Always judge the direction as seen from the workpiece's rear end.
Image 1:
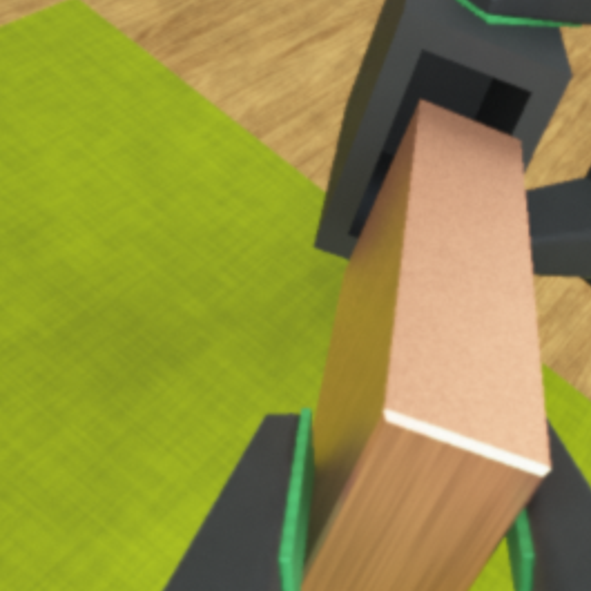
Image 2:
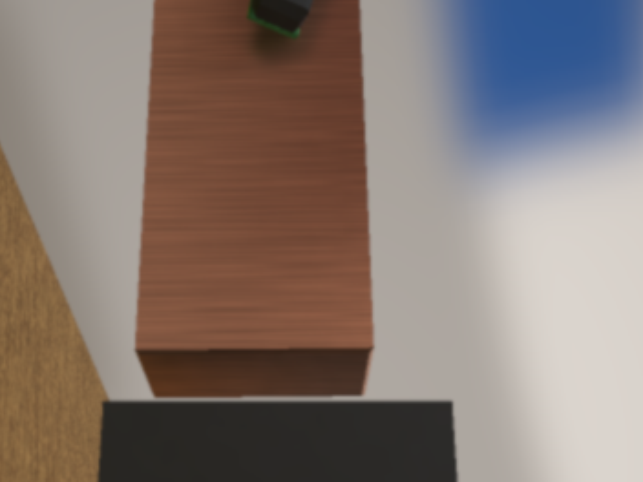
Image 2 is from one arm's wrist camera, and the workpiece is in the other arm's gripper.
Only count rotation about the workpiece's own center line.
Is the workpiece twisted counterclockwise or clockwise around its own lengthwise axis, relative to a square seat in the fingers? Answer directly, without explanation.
clockwise
